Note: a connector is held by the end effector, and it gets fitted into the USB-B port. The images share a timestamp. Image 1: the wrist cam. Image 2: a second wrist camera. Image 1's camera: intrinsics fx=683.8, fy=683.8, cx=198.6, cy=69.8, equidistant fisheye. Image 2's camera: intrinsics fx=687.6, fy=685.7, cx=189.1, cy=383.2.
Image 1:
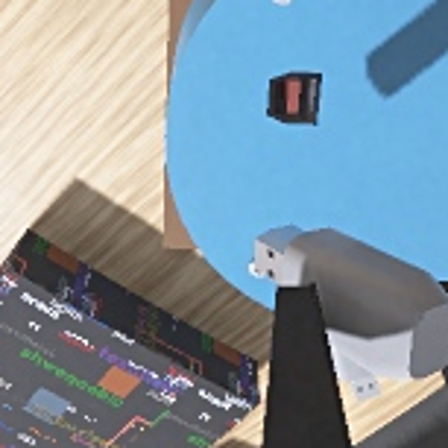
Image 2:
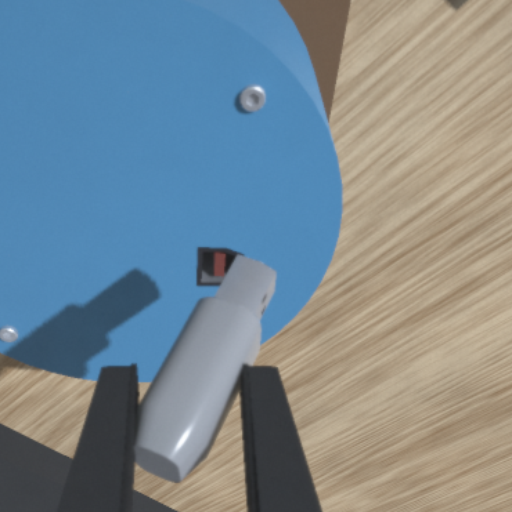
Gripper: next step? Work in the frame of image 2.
Tilt the connector's tail end 26 deg right and 10 deg closer to the camera, pivoting on its leading end. Shift the connector 7.2 mm left and 17.8 mm farther from the camera. Then push it straight in.

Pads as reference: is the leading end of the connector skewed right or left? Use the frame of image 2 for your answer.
Right

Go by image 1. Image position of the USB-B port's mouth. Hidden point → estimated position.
[294, 98]

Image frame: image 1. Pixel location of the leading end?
[272, 249]

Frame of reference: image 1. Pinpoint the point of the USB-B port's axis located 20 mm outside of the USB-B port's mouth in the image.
[308, 140]

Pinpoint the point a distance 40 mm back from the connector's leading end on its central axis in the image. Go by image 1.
[433, 341]

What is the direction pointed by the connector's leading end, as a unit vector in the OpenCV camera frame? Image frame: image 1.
[-0.42, -0.08, 0.90]

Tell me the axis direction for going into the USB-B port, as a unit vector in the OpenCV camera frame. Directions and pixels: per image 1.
[0.01, -0.31, 0.95]

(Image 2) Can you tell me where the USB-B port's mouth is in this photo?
[219, 267]

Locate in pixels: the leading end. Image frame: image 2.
[256, 274]

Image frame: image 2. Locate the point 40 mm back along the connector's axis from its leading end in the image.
[156, 464]

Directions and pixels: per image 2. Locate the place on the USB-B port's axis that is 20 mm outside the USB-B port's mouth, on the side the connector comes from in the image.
[222, 329]

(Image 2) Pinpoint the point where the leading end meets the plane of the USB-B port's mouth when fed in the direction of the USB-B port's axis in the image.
[248, 195]

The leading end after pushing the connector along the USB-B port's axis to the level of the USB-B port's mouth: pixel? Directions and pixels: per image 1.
[262, 182]
